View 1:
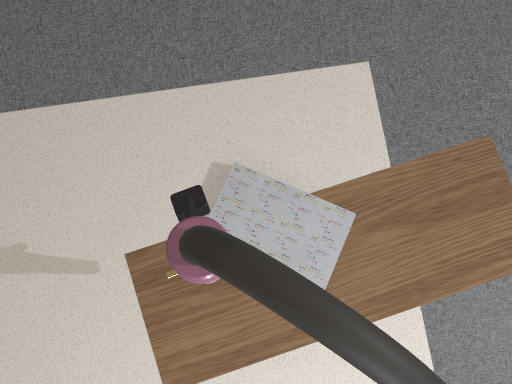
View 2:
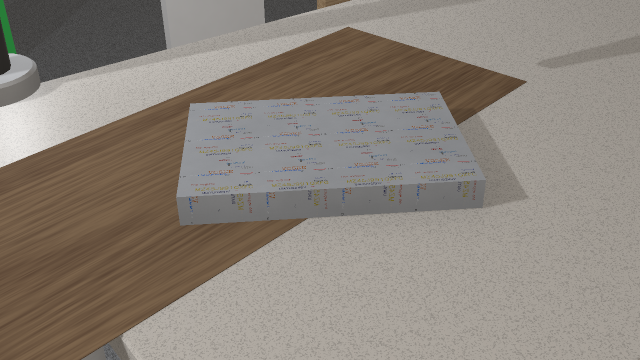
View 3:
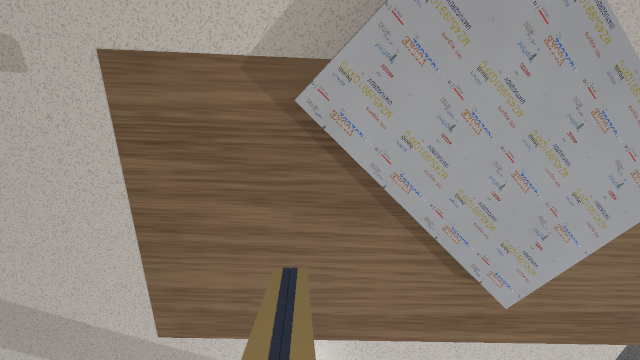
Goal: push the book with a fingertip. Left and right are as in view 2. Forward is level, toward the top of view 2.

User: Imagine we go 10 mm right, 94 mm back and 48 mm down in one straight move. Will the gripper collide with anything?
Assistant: No
